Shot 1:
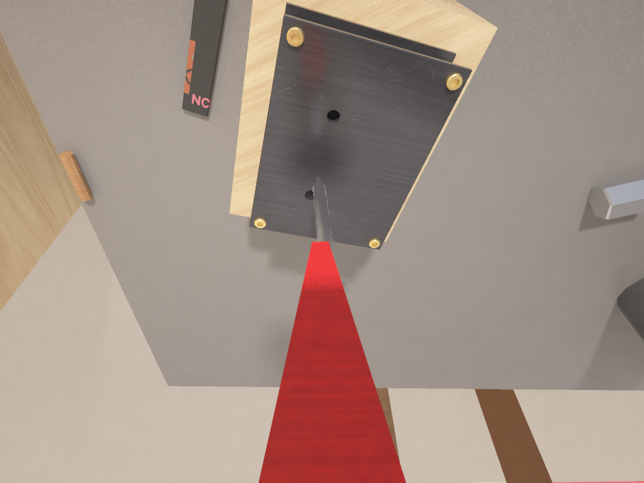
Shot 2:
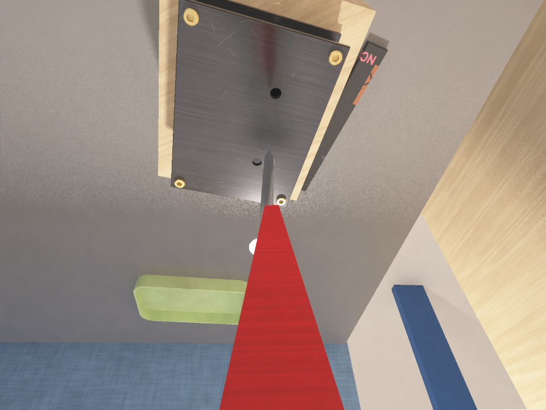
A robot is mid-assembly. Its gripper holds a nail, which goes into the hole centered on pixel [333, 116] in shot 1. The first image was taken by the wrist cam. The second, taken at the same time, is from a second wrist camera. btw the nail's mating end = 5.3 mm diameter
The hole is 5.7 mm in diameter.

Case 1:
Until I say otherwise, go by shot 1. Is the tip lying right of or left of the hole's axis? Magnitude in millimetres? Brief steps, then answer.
Tip at (318, 177), hole at (333, 116)
Gap along the axis ≈ 17.6 mm
Pushed straight in, it lands at (317, 156)
Its miss has a component of 18.8 px left
Scale that way ≈ 2.23 px/mm
Offset = 18.8 / 2.23 = 8.4 mm
Answer: Left, 8.4 mm

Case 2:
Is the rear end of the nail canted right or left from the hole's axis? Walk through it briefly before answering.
Tip at (318, 177)
30 mm back along its center line: (322, 222)
If it were straight, that would be at (319, 222)
The difference has a component of 3.3 px right
At about 2.7 px/mm, that's 3.3 / 2.7 = 1.2 mm
Its rear end leans asin(1.2 / 30) = 2° that way, so its tip points left
Answer: Right

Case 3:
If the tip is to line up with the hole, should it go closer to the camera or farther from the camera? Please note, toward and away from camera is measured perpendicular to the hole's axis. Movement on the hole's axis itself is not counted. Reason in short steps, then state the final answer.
Shot 1: tip at (318, 177), hole at (333, 116)
Shot 2: tip at (269, 150), hole at (257, 161)
Let g be the gap along the axis, d the offset away from shot 1's camera, and s the offset to the right in shot 1
s ≈ -8.4 mm
In shot 1 it looks 23.7 mm out along the axis: 0.41 g + 0.91 d + 0.06 s = 23.7
In shot 2 it looks -5.9 mm out along the axis: 0.58 g - 0.81 d + 0.1 s = -5.9
Solving: g = 17.4 mm, d = 18.7 mm
Answer: Closer
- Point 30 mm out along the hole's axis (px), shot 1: (337, 151)
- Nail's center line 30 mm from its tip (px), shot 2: (267, 188)
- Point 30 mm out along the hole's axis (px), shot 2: (256, 195)
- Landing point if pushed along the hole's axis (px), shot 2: (268, 132)

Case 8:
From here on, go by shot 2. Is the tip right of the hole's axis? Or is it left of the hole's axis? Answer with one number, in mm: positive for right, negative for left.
6.7

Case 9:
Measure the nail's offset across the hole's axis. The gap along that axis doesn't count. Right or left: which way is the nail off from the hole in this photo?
It's off to the right.
